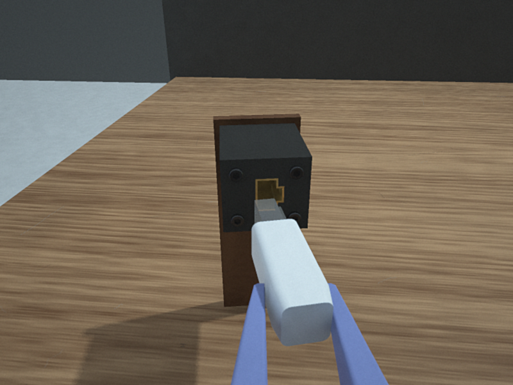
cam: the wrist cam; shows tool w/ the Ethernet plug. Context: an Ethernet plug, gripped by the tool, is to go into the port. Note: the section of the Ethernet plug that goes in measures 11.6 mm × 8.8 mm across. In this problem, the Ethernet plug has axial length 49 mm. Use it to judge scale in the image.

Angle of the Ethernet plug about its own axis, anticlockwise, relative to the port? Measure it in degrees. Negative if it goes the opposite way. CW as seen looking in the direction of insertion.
0
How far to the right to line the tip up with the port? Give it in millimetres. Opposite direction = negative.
2
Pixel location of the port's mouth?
(266, 195)
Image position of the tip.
(264, 214)
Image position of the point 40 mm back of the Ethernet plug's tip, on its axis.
(295, 295)
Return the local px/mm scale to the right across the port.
2.7
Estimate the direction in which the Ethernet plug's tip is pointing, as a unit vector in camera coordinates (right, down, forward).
[-0.18, -0.45, 0.87]
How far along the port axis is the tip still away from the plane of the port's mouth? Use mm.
14 mm
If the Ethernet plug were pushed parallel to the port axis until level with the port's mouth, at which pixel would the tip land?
(260, 194)
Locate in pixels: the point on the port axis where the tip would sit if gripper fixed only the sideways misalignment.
(271, 214)
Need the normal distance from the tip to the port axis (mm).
2 mm
